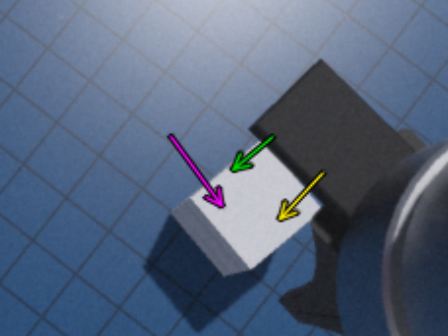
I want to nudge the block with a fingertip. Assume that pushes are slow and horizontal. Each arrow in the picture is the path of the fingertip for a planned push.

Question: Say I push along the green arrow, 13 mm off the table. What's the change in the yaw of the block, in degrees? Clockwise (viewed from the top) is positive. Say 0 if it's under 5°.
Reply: -13
